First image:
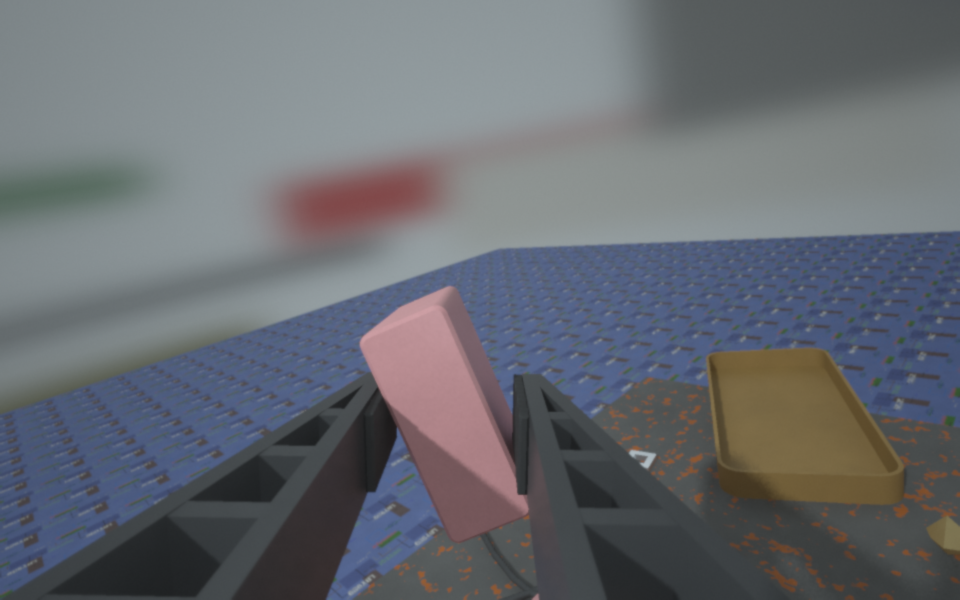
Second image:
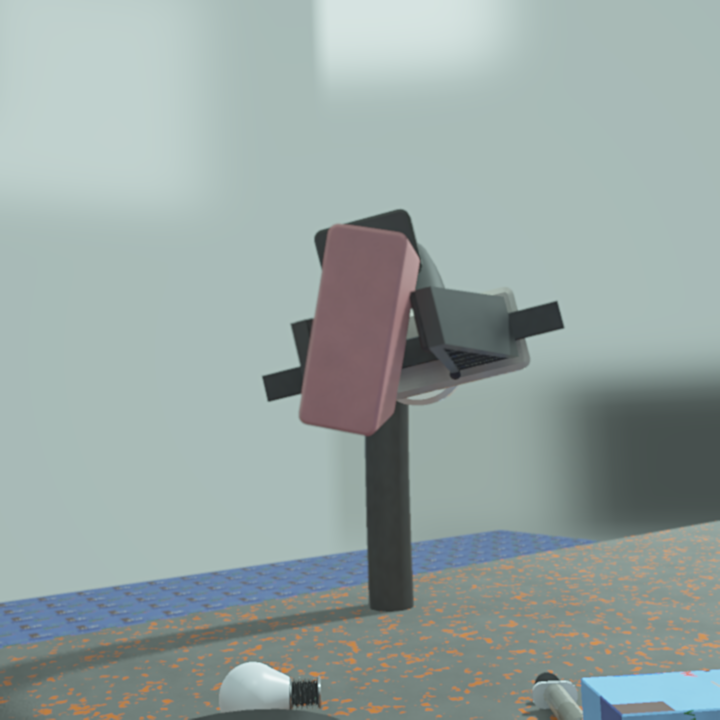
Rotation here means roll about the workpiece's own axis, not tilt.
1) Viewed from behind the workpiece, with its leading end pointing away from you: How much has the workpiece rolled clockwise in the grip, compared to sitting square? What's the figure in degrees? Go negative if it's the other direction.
-24
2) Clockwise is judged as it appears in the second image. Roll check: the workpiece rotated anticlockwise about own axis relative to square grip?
no
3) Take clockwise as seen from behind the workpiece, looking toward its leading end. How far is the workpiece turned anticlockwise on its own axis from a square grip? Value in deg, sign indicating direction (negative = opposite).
24
